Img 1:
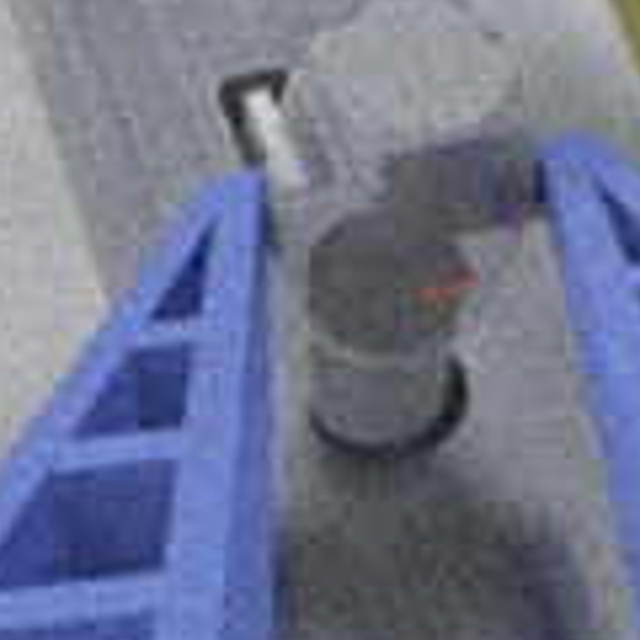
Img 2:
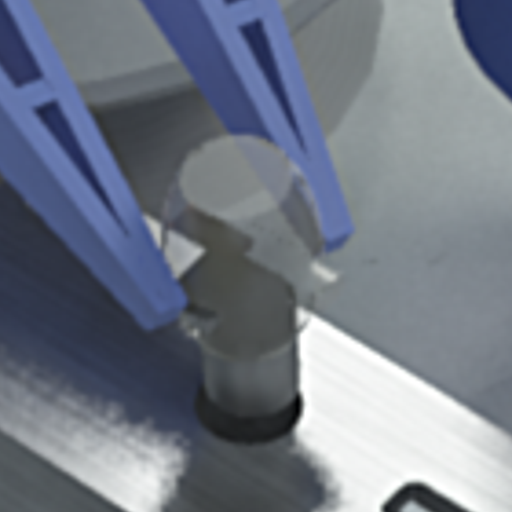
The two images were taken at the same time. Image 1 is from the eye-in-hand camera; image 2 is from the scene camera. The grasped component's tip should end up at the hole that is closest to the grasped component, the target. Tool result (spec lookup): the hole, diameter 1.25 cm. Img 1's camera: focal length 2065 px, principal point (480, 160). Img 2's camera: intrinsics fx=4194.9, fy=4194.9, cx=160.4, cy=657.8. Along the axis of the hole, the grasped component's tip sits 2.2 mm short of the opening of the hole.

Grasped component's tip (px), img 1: (371, 386)
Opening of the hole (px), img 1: (386, 391)
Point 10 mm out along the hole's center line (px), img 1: (386, 309)
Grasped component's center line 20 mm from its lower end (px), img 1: (396, 206)
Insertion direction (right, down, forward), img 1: [-0.03, 0.67, 0.74]
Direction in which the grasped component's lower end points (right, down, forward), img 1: [-0.12, 0.68, 0.72]
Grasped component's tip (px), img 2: (253, 381)
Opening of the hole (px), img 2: (249, 404)
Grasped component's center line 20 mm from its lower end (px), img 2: (243, 262)
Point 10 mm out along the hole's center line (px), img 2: (250, 342)
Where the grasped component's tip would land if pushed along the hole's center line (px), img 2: (253, 395)
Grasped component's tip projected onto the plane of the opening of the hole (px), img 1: (371, 403)

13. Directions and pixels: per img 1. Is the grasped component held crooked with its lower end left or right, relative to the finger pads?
Left
